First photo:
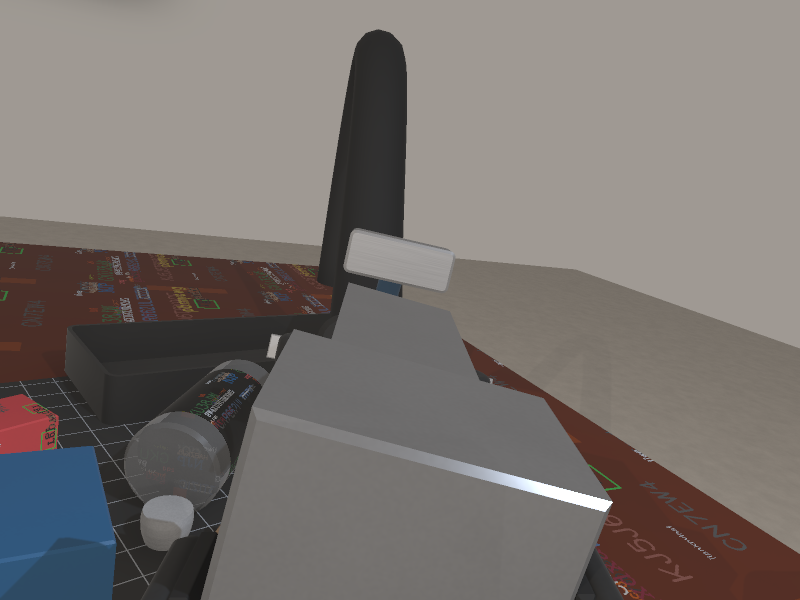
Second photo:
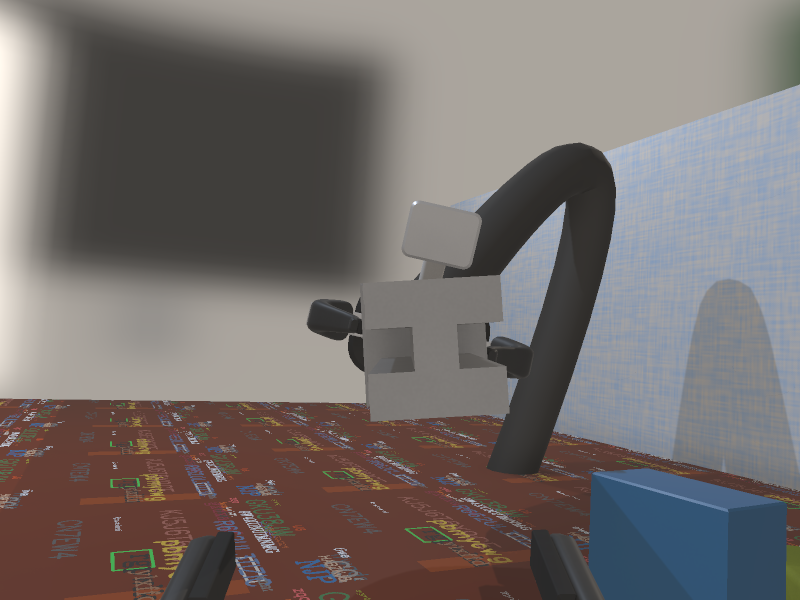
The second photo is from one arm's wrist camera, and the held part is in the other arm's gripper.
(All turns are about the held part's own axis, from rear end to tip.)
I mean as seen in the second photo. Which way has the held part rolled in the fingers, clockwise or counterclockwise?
counterclockwise
